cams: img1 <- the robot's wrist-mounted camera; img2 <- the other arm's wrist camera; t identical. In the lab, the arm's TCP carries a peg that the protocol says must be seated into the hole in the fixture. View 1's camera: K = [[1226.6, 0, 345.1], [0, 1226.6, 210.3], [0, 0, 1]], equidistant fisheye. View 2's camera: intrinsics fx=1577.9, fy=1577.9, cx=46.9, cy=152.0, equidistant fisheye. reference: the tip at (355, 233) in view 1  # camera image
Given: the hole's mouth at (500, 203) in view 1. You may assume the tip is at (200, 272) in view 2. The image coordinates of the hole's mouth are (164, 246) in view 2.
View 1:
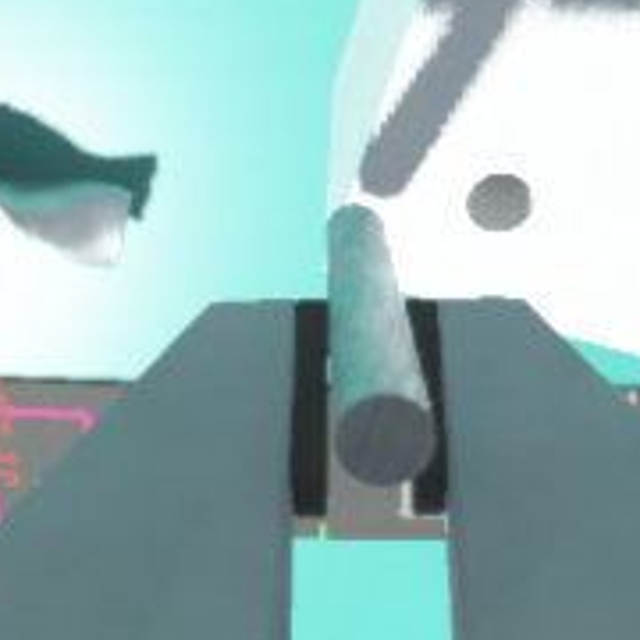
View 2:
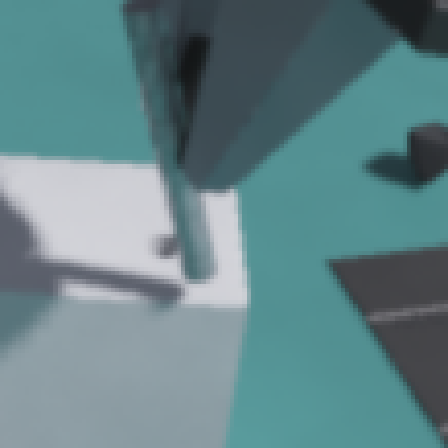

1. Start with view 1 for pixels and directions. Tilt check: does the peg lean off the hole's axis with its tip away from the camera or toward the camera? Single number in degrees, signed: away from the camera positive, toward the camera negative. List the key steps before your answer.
If it were straight, the peg would be seen about 30° from end-on
It's seen about 14° from end-on
Its rear end leans 30 - 14 = 16° toward the camera, so its tip points away from the camera
Answer: 16
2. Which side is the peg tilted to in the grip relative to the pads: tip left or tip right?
Left
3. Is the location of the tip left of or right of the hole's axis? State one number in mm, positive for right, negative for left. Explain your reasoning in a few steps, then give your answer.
Tip at (355, 233), hole at (500, 203)
Gap along the axis ≈ 4.7 mm
Pushed straight in, it lands at (355, 207)
Its miss has a component of 144.7 px left
Scale that way ≈ 10.8 px/mm
Offset = 144.7 / 10.8 = 13.4 mm
Answer: -13.4
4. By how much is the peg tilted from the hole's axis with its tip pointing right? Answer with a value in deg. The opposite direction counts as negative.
-4
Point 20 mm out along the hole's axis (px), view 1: (524, 324)
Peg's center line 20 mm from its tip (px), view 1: (364, 298)
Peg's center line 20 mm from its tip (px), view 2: (176, 163)
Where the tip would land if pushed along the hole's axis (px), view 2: (196, 297)
